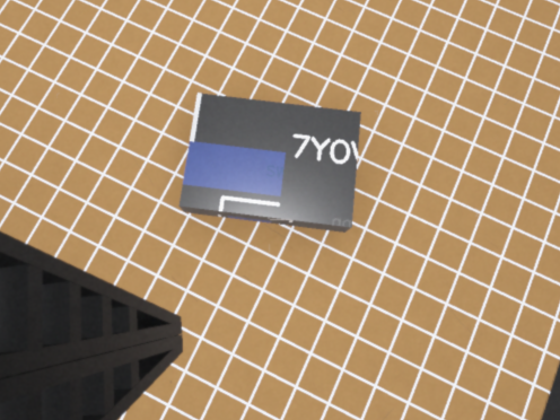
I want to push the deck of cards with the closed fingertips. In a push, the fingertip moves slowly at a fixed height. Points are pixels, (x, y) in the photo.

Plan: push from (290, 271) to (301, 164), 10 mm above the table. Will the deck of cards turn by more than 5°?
Yes.
